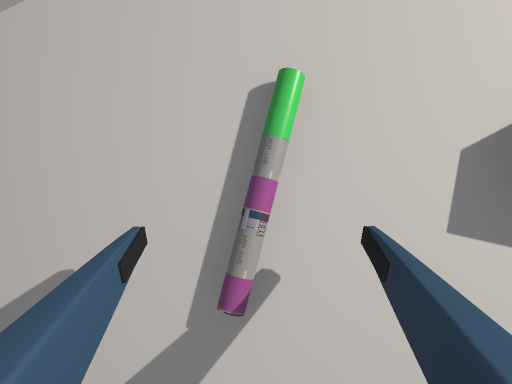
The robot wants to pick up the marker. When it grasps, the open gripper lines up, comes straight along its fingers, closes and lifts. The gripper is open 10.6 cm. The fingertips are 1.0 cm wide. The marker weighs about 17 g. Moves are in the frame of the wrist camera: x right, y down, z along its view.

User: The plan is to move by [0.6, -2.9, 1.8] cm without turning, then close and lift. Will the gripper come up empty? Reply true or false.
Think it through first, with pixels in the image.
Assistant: Open fingertips: [168, 176] and [360, 176]
Their height above the table: 1.5 cm
Way in: clear.
The fingers overlap it by 0.3 cm from their tips.
They meet a corner or a slope.
That's too steep for friction to hold.
Answer: true
